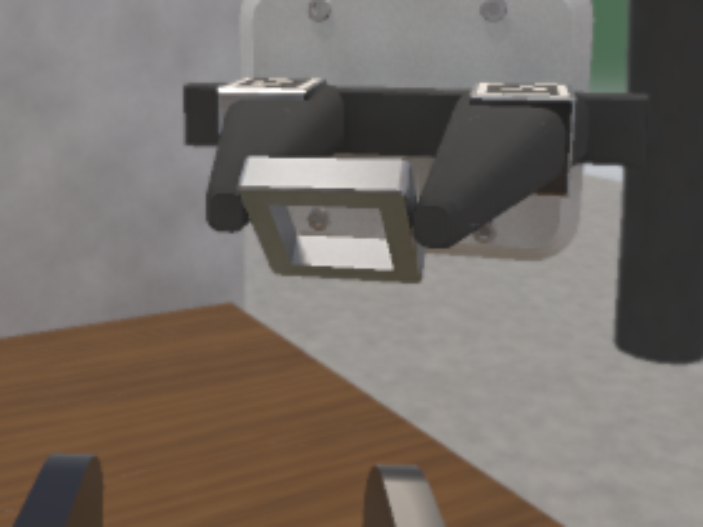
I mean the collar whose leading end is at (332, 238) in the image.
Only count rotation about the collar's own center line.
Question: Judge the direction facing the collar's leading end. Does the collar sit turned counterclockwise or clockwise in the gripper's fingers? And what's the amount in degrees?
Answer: 3 degrees counterclockwise
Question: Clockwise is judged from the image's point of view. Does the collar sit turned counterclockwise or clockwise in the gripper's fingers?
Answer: counterclockwise
